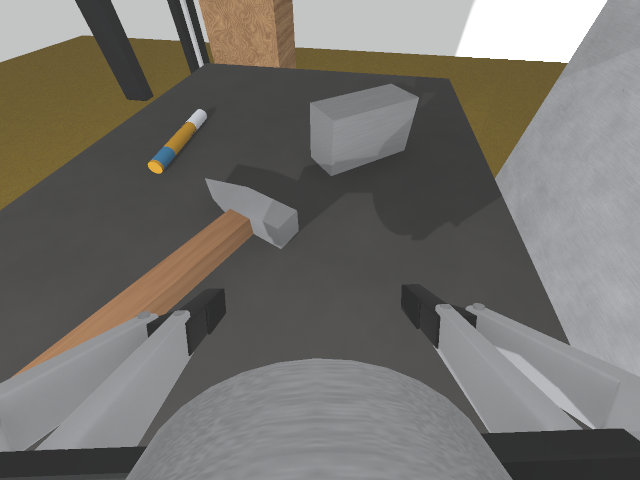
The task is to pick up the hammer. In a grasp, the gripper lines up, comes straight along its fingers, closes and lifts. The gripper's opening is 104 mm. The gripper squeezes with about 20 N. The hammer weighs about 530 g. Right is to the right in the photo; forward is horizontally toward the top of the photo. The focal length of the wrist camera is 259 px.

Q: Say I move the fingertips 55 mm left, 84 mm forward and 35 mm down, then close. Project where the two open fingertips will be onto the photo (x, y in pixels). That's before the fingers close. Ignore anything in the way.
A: (196, 233) and (312, 231)

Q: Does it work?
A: No

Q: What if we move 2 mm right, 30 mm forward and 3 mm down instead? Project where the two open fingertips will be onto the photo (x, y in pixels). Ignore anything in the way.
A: (239, 261) and (393, 258)

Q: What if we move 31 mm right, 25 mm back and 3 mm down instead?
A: (274, 347) and (466, 341)
